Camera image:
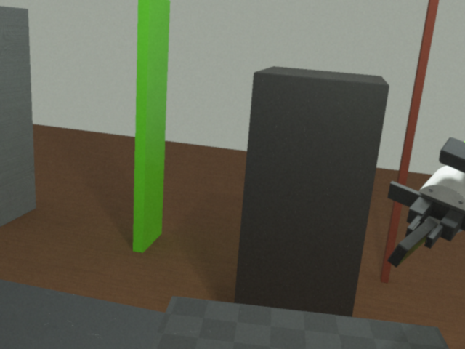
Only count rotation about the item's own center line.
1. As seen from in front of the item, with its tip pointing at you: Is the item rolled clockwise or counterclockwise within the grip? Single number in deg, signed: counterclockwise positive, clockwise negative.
-13

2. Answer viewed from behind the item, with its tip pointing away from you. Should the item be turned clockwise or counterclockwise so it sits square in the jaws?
Clockwise

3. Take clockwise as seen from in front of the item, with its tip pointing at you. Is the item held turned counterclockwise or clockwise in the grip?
Clockwise

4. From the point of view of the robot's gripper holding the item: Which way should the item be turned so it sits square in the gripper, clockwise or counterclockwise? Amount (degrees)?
Clockwise, 13°
